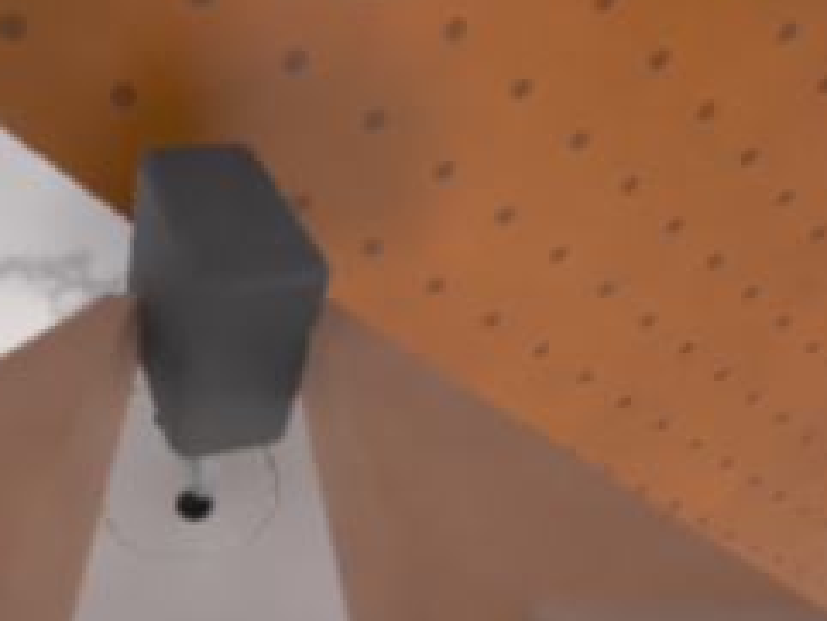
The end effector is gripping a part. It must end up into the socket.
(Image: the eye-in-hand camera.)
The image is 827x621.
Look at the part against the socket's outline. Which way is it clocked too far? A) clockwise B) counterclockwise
B

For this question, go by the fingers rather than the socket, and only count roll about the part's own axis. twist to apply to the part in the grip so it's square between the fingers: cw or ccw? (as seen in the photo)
cw

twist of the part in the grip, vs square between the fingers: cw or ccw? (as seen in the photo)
ccw

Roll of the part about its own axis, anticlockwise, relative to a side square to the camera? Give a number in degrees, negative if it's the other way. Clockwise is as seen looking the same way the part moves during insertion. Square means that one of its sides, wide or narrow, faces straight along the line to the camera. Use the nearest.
+25

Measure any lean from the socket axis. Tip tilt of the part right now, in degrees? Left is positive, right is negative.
+7°
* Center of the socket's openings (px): [182, 458]
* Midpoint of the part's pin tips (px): [186, 442]
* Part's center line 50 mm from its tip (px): [228, 213]
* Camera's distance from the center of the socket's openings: 15.0 cm
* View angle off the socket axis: 39 degrees
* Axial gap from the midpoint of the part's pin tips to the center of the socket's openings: 1.9 mm
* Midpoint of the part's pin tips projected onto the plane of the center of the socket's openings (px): [186, 450]
